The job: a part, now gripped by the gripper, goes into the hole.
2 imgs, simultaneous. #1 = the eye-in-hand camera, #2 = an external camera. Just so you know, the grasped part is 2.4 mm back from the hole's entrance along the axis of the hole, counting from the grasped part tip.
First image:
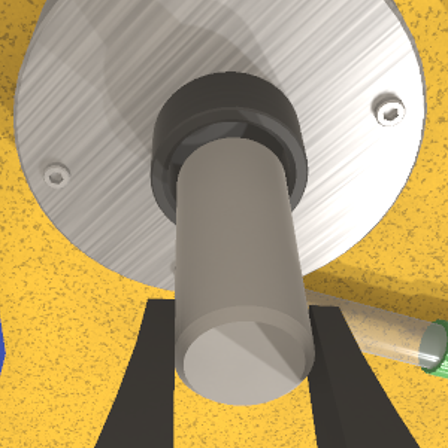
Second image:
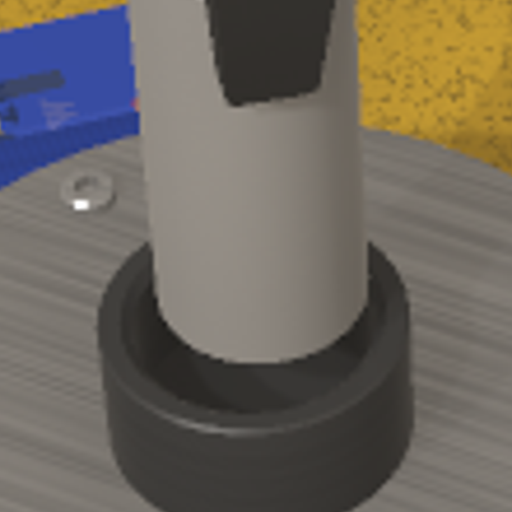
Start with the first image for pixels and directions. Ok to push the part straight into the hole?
Yes. It's lined up and straight, so push it straight in.
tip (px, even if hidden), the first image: (230, 181)
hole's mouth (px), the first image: (228, 179)
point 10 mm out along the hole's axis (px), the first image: (230, 208)
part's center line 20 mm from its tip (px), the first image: (235, 243)
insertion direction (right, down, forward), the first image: [0.04, -0.65, 0.75]
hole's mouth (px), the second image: (252, 315)
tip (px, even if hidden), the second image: (263, 297)
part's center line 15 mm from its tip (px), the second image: (255, 187)
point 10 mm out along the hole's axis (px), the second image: (247, 243)
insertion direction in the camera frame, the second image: [0.06, 0.66, 0.74]
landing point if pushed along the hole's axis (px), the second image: (264, 314)
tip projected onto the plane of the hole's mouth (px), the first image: (230, 174)
